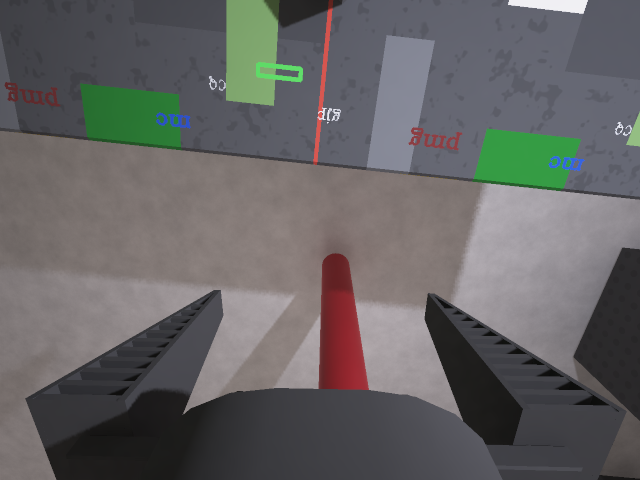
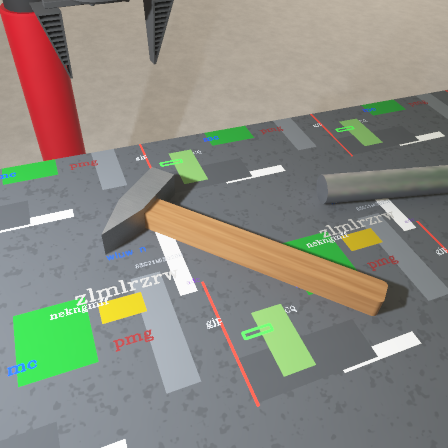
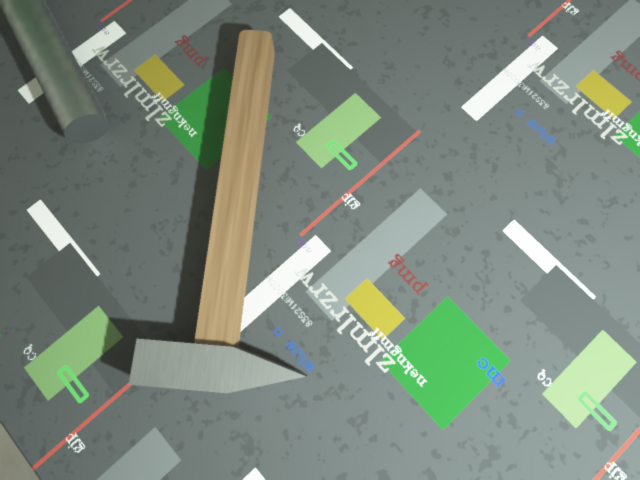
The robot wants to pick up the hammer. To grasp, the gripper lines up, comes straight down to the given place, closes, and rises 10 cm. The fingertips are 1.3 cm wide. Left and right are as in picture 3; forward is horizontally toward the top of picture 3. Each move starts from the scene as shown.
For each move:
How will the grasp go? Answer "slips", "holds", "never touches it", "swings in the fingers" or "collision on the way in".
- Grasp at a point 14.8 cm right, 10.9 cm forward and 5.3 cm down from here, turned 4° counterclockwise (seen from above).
slips
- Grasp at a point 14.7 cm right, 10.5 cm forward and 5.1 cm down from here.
slips
